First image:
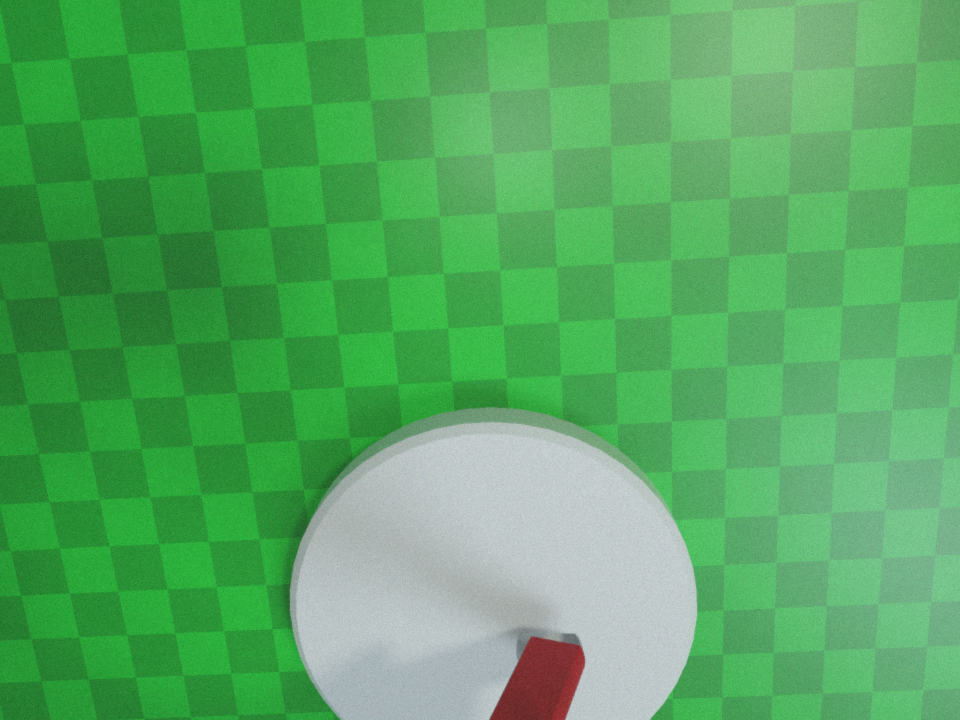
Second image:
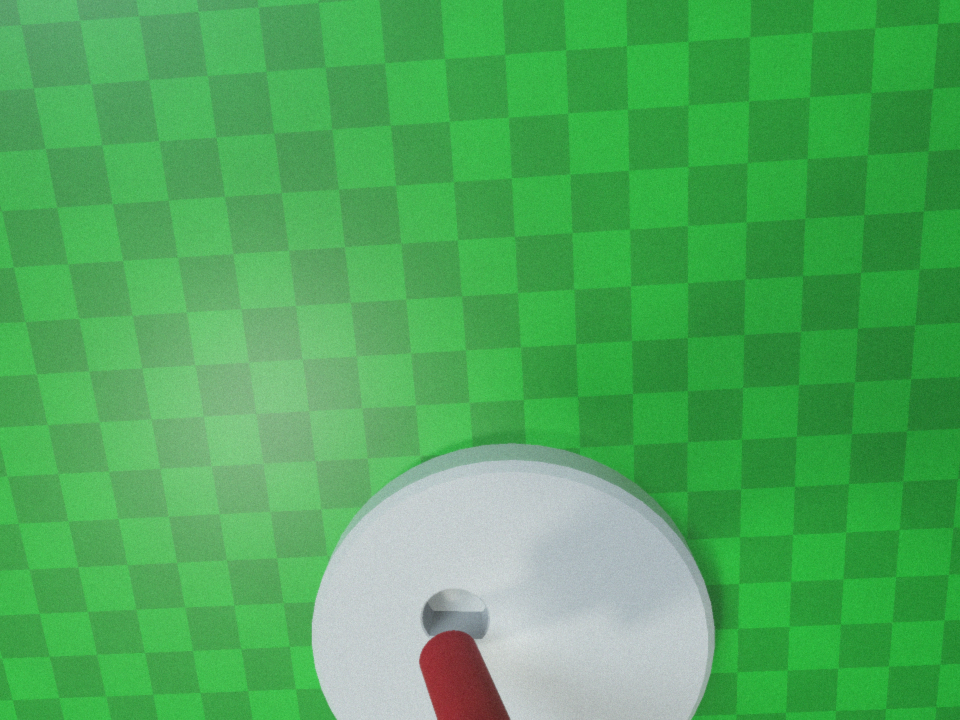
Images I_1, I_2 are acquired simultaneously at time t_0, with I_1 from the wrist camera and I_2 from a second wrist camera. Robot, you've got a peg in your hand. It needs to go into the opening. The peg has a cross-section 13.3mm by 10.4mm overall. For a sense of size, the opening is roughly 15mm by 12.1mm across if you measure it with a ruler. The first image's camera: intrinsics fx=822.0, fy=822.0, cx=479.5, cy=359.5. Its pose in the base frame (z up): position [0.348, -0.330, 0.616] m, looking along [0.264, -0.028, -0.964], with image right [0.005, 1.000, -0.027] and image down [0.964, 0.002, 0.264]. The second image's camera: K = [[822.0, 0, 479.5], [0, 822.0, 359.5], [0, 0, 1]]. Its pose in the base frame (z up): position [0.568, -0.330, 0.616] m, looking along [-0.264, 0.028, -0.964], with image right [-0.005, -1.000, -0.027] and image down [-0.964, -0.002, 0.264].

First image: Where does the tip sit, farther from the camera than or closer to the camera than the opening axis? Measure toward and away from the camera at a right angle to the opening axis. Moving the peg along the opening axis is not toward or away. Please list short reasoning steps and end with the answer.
The first image: tip at x=555, y=656, opening at x=548, y=652
The second image: tip at x=448, y=656, opening at x=455, y=619
Let g be the gap along the axis, d the offset away from the first image's camera, and s the offset to the right in the first image
s ≈ 1.4 mm
In the first image it looks 0.9 mm out along the axis: 0.57 g + 0.82 d - 0.01 s = 0.9
In the second image it looks 7.9 mm out along the axis: 0.54 g - 0.82 d + 0.17 s = 7.9
Solving: g = 7.7 mm, d = -4.3 mm
Answer: closer
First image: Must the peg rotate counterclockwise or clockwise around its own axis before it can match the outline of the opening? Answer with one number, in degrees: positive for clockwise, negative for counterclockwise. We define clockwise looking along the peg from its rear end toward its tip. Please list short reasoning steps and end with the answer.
Across its tip, its midline runs from x=526, y=650 to x=585, y=661
Matched to the opening, that would run from x=526, y=650 to x=585, y=661
So it's rolled about 0°
Answer: 0
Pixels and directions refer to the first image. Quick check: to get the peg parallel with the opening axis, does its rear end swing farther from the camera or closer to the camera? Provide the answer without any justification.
farther
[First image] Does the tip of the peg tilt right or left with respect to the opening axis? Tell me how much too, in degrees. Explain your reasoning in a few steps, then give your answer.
Tip at x=555, y=656
20 mm back along its center line: x=530, y=713
If it were straight, that would be at x=561, y=719
The difference has a component of 30.4 px left
At about 5.14 px/mm, that's 30.4 / 5.14 = 5.9 mm
Its rear end leans asin(5.9 / 20) = 17° that way, so its tip points right
Answer: right, 17 degrees
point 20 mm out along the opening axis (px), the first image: x=553, y=711
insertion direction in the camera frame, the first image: [0.03, -0.26, 0.96]
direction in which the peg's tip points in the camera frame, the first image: [0.33, -0.23, 0.92]
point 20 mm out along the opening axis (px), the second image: x=449, y=675
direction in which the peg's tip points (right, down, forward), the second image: [-0.27, -0.28, 0.92]
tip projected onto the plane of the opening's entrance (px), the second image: x=450, y=636
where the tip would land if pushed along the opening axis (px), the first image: x=553, y=635
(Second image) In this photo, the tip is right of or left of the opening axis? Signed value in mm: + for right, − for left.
-0.6
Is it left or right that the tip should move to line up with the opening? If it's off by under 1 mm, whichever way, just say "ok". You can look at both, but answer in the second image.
ok
